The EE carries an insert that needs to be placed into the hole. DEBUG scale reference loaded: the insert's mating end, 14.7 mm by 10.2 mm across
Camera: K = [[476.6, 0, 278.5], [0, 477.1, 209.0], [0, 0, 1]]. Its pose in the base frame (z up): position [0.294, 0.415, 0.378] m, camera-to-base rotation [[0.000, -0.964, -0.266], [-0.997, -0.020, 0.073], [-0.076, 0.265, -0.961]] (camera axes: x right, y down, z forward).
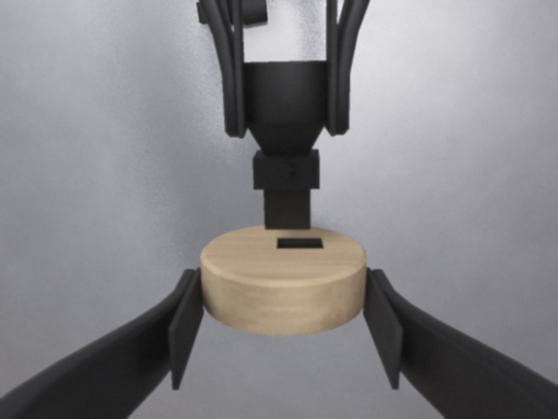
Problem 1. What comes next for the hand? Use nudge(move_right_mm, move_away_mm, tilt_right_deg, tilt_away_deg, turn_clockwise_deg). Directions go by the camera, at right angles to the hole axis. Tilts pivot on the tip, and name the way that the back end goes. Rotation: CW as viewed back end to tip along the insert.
nudge(3.9, -1.7, 1, 2, -3)

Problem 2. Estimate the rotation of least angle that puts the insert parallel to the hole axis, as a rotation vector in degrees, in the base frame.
[0, 2, -1]

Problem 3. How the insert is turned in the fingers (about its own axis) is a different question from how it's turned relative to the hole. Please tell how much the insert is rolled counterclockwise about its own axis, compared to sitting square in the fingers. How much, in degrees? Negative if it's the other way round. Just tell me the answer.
-3

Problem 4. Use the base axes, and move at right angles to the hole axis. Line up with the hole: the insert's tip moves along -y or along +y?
-y

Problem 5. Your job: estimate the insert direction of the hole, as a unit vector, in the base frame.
[-1.00, 0.00, -0.01]
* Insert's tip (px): (288, 224)
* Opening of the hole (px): (299, 243)
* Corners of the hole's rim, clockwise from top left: (276, 237), (321, 237), (324, 248), (276, 248)
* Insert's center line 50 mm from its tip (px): (285, 66)
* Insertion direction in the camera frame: [0.00, 0.96, 0.27]
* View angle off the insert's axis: 71°
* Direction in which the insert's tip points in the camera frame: [0.02, 0.95, 0.30]
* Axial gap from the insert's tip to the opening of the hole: 5.7 mm
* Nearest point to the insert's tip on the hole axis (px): (299, 226)
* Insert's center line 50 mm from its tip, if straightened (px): (289, 66)
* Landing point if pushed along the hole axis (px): (288, 241)
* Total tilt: 2°
